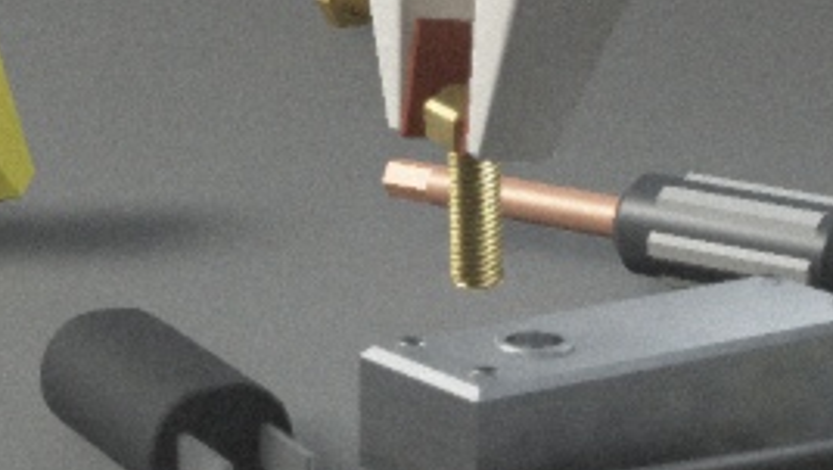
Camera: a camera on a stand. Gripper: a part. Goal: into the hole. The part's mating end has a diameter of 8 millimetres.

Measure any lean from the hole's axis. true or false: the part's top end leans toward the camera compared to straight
true
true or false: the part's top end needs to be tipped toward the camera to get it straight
false
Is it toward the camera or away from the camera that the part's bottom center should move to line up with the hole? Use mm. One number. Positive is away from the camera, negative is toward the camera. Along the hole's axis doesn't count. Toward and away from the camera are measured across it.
-2.9
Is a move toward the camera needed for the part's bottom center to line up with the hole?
Yes
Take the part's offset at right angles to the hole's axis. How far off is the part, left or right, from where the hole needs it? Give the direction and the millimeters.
8.6 mm left
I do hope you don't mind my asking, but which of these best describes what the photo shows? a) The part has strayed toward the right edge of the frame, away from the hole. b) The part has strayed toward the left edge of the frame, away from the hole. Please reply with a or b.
b
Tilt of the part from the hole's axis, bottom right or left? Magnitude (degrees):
Right, 2°
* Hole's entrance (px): (534,339)
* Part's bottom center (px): (477,280)
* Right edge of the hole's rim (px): (564,340)
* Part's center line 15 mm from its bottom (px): (475,188)
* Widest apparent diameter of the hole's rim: 59 px
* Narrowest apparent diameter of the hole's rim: 16 px
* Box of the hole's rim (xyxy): [504, 332, 564, 348]
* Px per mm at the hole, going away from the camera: 1.8
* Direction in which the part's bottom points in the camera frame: [0.05, 0.93, 0.36]
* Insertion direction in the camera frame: [0.00, 0.98, 0.20]
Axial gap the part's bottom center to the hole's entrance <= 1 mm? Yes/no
No
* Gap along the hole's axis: 8.3 mm
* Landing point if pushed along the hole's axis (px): (476,333)
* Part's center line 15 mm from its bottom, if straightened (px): (478,182)
